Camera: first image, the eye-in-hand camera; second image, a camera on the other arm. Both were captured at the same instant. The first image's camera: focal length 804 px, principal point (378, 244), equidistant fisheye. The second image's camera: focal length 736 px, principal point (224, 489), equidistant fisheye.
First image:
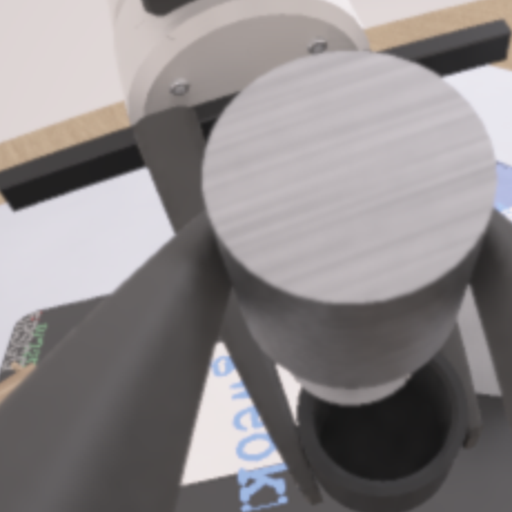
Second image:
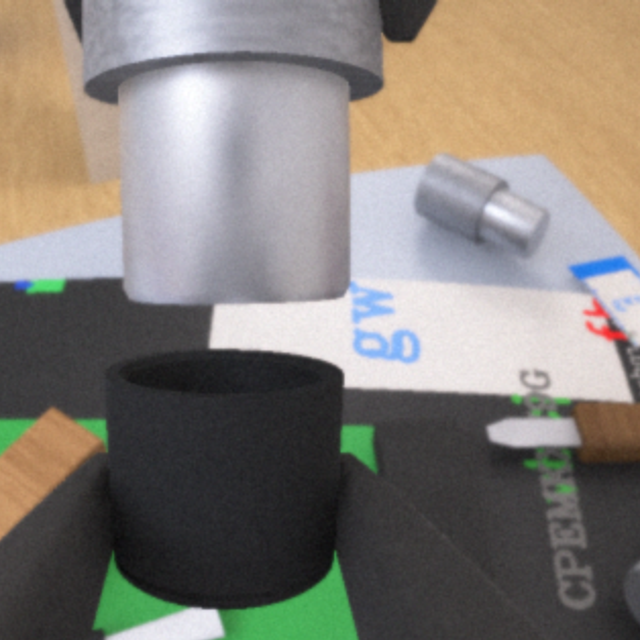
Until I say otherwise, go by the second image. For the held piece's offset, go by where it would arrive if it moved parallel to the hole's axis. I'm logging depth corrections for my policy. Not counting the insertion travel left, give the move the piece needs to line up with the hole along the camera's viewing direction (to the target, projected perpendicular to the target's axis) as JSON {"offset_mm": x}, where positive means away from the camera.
{"offset_mm": 11}
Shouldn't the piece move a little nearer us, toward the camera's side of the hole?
No
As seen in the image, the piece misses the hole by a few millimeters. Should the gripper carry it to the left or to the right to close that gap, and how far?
To the left, 1 mm
